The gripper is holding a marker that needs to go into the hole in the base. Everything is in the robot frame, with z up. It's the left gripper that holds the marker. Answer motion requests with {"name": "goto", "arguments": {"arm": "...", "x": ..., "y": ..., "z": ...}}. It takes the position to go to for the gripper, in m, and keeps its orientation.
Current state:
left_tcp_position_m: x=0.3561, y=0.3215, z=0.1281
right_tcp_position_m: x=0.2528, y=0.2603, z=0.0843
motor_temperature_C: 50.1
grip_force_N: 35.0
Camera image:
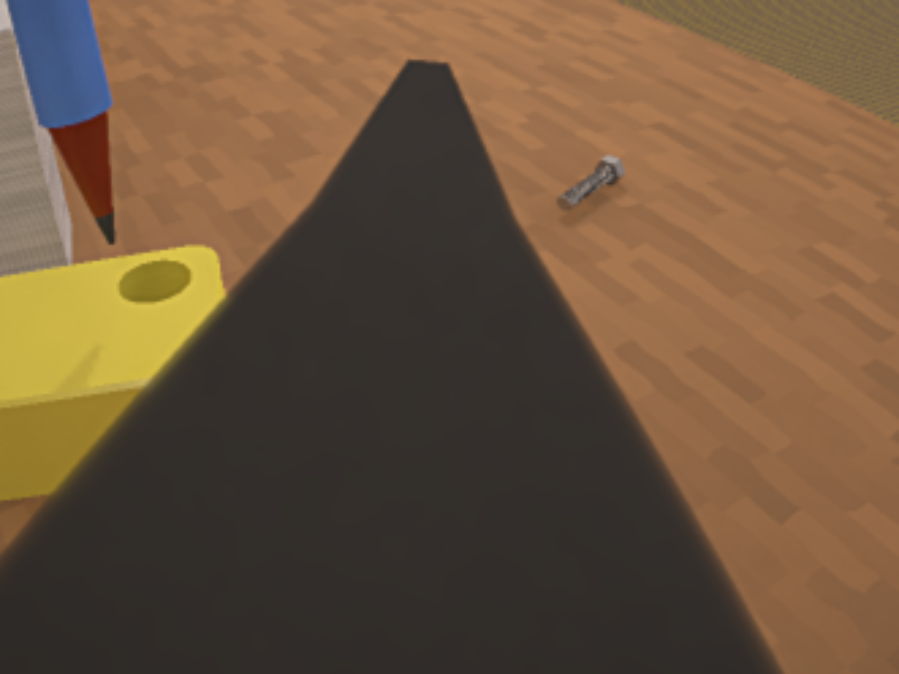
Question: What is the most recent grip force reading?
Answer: 35.0 N
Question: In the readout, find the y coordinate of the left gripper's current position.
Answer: 0.3215 m
